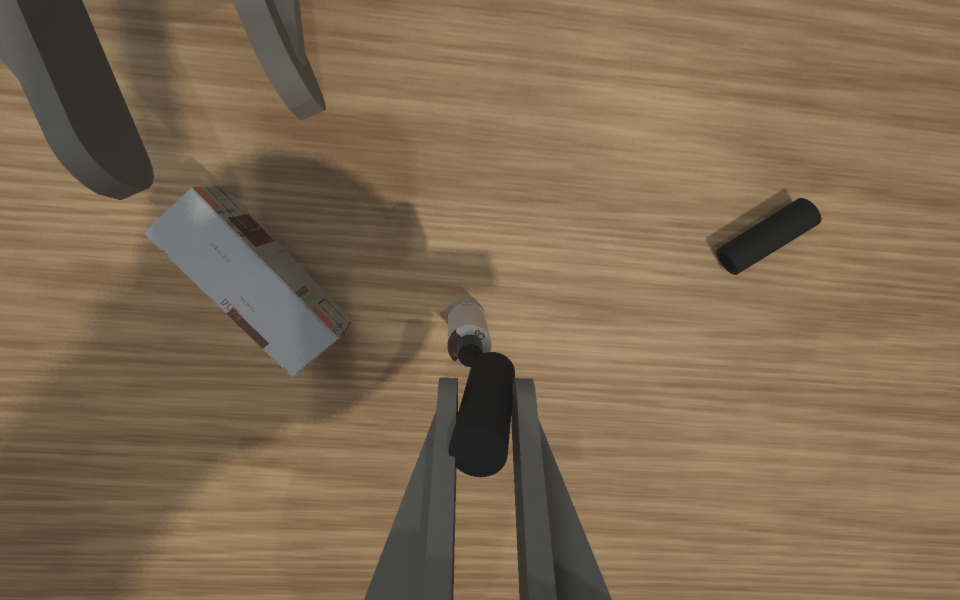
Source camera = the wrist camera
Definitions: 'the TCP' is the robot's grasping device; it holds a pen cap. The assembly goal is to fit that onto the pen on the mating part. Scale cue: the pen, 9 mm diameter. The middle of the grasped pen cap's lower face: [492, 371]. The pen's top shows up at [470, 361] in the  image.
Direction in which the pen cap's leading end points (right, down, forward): [0.11, -0.33, 0.94]
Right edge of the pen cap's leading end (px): [515, 370]
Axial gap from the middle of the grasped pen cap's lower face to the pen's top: 14.3 mm

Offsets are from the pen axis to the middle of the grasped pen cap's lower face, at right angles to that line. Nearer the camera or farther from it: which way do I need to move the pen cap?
Farther from it.

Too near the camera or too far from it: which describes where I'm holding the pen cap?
Too near the camera.

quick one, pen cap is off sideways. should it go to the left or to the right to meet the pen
to the left
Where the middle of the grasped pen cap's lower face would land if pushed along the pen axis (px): [489, 353]

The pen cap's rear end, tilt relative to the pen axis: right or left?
Left

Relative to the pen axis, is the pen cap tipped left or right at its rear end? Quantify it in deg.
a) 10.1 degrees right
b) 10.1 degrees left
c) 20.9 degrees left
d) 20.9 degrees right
b

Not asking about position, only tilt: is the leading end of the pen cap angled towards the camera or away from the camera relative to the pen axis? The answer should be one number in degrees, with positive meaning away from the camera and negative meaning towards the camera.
-4.0

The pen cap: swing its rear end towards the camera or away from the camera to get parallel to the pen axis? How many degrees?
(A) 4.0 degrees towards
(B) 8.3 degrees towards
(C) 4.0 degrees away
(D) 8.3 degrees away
A
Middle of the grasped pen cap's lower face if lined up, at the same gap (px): [472, 380]
